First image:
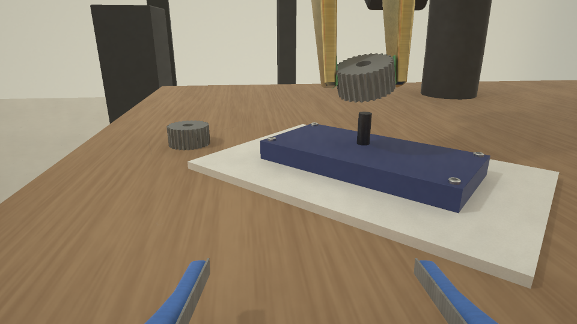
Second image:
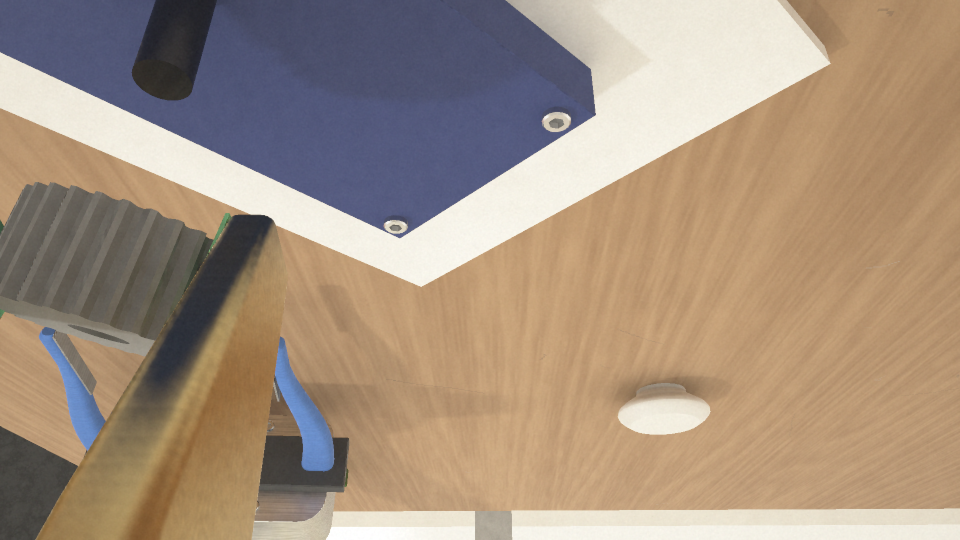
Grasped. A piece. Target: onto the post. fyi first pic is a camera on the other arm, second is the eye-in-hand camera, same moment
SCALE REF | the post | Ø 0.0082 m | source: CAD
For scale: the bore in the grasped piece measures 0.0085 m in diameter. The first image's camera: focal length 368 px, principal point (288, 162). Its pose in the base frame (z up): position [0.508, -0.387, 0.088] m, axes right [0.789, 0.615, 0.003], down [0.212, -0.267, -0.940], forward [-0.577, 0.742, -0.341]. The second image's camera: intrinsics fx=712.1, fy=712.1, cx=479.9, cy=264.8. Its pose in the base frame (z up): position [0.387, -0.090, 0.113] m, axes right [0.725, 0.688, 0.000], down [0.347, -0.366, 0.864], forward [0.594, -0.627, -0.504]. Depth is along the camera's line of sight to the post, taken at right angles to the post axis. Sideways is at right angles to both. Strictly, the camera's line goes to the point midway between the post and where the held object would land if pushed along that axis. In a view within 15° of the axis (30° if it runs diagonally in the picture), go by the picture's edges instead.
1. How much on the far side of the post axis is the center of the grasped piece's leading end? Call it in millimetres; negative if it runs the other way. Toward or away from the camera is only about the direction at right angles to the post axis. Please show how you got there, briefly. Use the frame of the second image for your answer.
The second image: leading end at (142, 234), post at (162, 80)
The first image: leading end at (366, 90), post at (365, 113)
Let g be the gap along the axis, d the offset away from the second image's camera, and s the offset to the right in the second image
s ≈ 3.2 mm
In the second image it looks 22.8 mm out along the axis: 0.76 g + 0.65 d - 0.01 s = 22.8
In the first image it looks 13.1 mm out along the axis: 0.98 g - 0.2 d - 0.05 s = 13.1
Solving: g = 16.7 mm, d = 15.6 mm
Answer: 15.6
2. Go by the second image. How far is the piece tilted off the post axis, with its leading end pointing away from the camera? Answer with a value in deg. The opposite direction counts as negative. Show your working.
If it were straight, the piece would be seen about 61° from end-on
It's seen about 77° from end-on
Its rear end leans 77 - 61 = 16° farther from the camera, so its leading end points closer to the camera
Answer: -16
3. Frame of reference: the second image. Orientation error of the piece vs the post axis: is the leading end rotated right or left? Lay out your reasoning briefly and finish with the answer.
Leading end at (142, 234)
10 mm back along its center line: (115, 296)
If it were straight, that would be at (125, 293)
The difference has a component of 8.6 px left
At about 7.65 px/mm, that's 8.6 / 7.65 = 1.1 mm
Its rear end leans asin(1.1 / 10) = 6° that way, so its leading end points right
Answer: Right
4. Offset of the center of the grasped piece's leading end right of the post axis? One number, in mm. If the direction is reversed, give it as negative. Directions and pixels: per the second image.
3.2
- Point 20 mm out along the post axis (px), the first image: (367, 80)
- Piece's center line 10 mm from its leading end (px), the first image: (364, 73)
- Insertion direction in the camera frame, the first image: [0.00, 0.94, 0.34]
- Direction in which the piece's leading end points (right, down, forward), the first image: [0.22, 0.83, 0.52]
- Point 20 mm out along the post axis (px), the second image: (128, 193)
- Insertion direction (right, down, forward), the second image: [0.00, -0.86, 0.50]
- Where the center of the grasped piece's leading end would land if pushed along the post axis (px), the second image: (166, 147)
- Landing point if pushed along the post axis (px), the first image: (364, 118)
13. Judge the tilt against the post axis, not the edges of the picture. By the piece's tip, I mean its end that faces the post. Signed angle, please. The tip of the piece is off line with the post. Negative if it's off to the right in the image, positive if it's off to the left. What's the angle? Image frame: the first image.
-10°
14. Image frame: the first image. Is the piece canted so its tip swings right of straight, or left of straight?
Right
